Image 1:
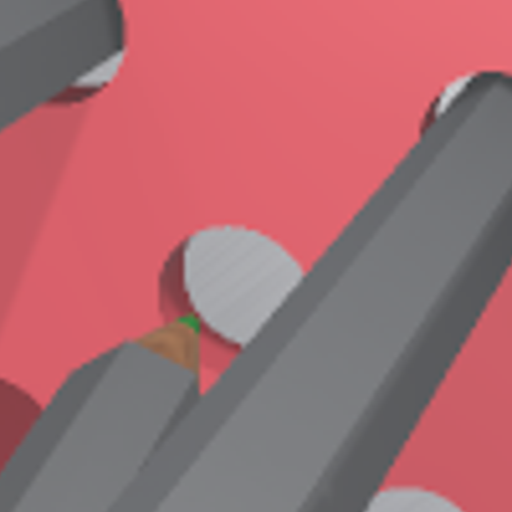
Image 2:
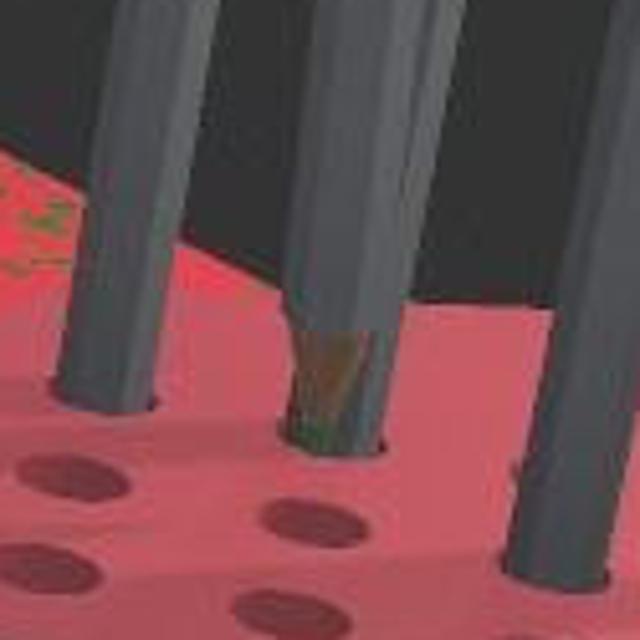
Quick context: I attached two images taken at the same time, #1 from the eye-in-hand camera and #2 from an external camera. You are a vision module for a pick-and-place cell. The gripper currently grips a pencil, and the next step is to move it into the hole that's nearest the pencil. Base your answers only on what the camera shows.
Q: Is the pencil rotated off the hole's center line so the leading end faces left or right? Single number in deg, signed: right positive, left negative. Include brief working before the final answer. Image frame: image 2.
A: Leading end at x=313, y=454
30 mm back along its center line: x=351, y=147
If it were straight, that would be at x=373, y=138
The difference has a component of 19.5 px left
At about 11.71 px/mm, that's 19.5 / 11.71 = 1.7 mm
Its tail end leans asin(1.7 / 30) = 3° that way, so its leading end points right
Answer: 3
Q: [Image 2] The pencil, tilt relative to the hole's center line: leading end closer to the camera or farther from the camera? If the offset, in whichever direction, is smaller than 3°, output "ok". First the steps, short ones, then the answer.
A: Leading end at x=313, y=454
30 mm back along its center line: x=351, y=147
If it were straight, that would be at x=373, y=138
The difference has a component of 11.0 px closer to the camera
At about 3.64 px/mm, that's 11.0 / 3.64 = 3.0 mm
Its tail end leans asin(3.0 / 30) = 6° that way, so its leading end points farther from the camera
Answer: Farther
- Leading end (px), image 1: x=192, y=320
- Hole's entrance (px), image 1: x=235, y=302
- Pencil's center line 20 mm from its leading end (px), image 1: x=110, y=450
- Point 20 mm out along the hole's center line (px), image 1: x=155, y=391
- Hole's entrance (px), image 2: x=311, y=523
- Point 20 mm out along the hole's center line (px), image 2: x=351, y=315
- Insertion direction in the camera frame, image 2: [-0.14, 0.91, 0.39]
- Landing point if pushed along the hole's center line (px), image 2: x=302, y=516
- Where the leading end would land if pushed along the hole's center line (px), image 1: x=215, y=295
